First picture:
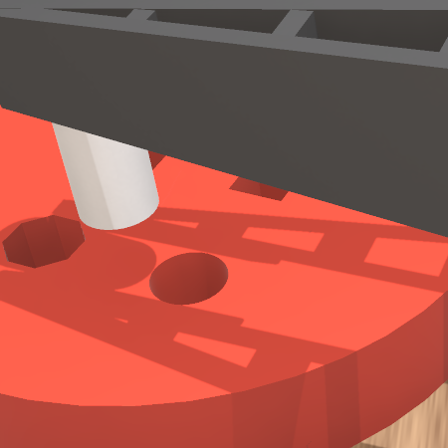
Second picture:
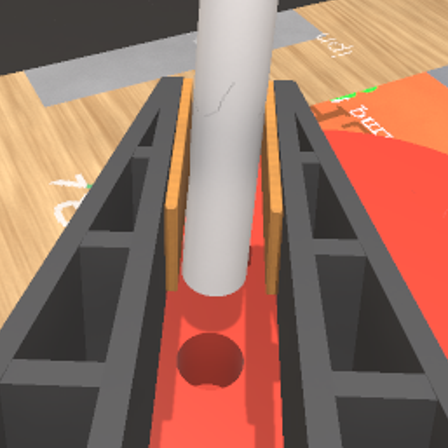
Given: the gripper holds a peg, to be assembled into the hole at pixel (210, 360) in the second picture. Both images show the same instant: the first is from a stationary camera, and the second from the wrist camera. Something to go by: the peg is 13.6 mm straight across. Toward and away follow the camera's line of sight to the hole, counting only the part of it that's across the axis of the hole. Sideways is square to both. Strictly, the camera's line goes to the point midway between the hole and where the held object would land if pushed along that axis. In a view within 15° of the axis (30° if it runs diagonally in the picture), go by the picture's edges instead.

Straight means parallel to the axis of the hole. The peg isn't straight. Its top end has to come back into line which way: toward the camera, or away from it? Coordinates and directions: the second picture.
toward
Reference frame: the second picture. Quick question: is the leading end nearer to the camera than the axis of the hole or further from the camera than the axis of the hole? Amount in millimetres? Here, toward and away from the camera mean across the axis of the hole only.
Further, 11 mm
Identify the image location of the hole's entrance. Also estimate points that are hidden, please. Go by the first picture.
[189, 277]
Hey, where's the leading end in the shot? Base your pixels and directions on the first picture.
[119, 205]
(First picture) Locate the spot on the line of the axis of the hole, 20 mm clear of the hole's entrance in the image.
[170, 190]
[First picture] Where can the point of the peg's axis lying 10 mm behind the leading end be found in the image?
[106, 157]
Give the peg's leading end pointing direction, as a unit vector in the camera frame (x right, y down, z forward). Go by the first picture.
[0.01, 0.78, 0.63]
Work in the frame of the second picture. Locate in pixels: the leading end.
[214, 271]
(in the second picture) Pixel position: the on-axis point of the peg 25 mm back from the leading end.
[222, 177]
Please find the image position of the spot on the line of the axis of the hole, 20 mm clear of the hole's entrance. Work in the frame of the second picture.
[213, 292]
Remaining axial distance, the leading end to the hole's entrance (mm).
14 mm
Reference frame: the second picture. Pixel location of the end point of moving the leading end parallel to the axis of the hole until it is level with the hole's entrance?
[211, 318]
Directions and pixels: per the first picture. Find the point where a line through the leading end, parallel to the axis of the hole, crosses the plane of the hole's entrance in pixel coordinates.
[134, 266]
